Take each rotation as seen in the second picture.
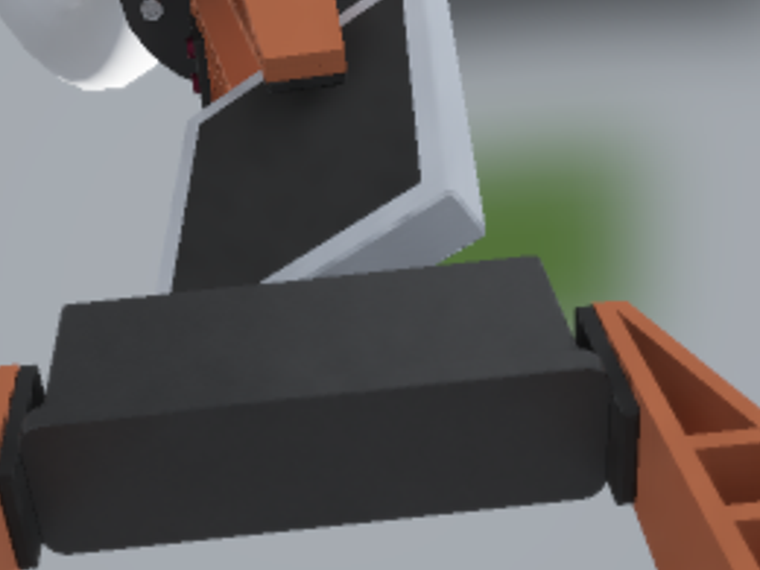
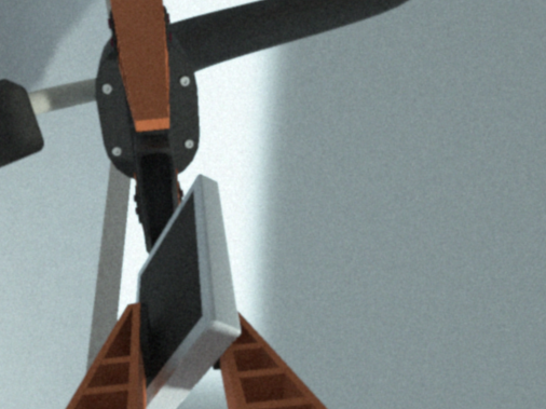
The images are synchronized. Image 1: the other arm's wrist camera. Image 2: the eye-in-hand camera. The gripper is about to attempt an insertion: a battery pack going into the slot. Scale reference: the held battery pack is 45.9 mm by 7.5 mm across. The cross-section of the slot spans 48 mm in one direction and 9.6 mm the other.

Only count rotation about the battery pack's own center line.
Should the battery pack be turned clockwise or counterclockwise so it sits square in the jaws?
Counterclockwise
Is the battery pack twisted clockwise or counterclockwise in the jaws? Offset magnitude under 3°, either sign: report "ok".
Clockwise
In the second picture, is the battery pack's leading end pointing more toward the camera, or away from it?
Away
